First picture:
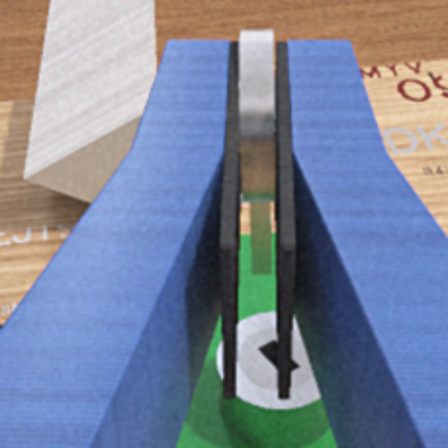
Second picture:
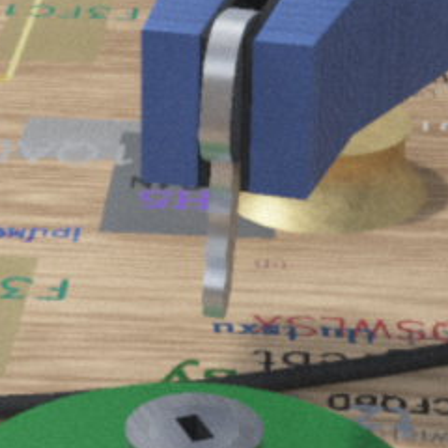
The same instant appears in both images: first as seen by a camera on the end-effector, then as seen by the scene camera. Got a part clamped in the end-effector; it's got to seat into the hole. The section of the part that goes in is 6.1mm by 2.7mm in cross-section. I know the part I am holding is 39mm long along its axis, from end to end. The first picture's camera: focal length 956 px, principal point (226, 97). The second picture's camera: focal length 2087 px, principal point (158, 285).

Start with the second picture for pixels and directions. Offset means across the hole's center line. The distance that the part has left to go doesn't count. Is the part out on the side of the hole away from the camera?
No
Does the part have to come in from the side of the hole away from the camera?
No
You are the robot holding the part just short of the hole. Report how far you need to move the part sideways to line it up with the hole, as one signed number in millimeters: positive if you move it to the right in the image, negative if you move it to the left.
-2.4 mm
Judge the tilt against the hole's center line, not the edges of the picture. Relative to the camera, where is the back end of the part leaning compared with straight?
Away from the camera
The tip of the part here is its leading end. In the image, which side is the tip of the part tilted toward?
Left
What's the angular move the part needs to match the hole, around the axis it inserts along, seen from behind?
36 degrees counterclockwise
